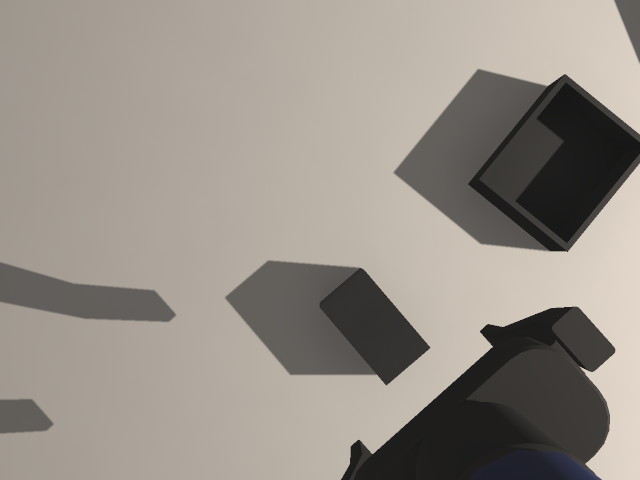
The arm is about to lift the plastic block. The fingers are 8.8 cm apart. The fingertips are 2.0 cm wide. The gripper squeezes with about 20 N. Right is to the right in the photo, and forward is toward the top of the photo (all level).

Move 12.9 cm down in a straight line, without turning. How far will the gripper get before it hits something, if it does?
About 12.5 cm
